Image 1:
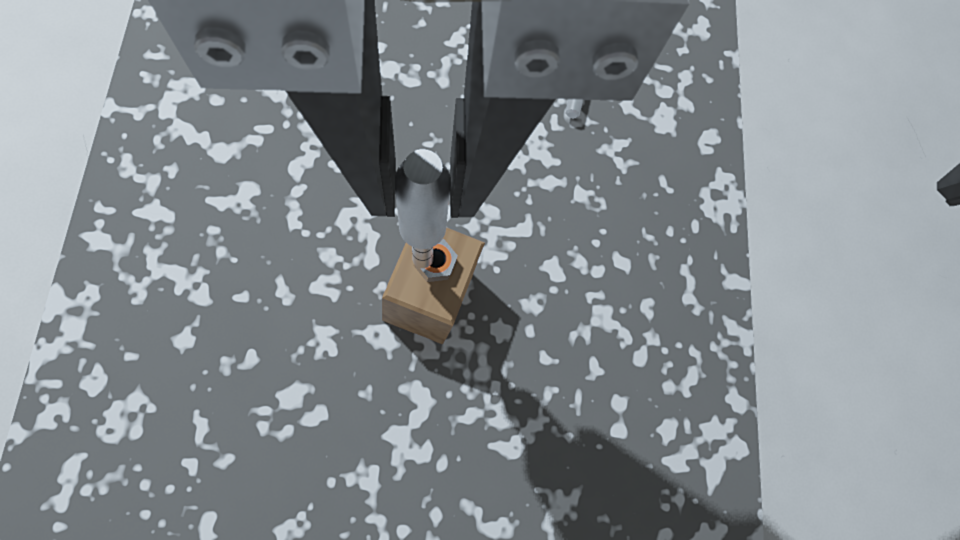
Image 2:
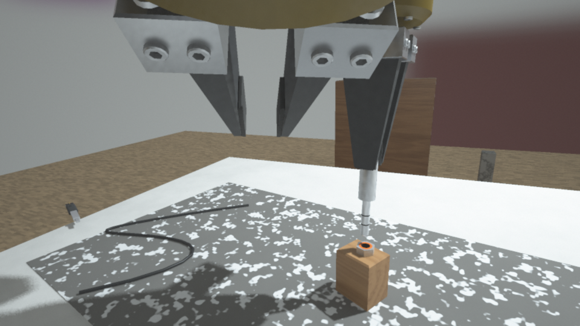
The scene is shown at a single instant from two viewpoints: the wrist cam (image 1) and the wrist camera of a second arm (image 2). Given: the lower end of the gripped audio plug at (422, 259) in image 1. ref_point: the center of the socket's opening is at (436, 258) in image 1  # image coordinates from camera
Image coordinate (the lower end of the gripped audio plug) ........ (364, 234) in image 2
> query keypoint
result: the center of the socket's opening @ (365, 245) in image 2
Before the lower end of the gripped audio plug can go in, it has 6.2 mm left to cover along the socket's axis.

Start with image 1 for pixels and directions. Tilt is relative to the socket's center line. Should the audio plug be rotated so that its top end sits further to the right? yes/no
yes
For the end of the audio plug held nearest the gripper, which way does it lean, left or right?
left
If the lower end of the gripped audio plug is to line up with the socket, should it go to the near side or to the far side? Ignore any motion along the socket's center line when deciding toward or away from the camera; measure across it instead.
far side
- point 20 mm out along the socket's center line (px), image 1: (441, 238)
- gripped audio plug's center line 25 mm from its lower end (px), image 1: (422, 233)
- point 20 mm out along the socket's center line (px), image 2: (366, 222)
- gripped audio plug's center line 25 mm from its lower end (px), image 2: (366, 204)
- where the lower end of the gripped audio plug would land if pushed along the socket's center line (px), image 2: (364, 241)
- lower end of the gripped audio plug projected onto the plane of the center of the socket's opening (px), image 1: (421, 265)
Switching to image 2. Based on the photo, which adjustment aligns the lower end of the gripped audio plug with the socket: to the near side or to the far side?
near side
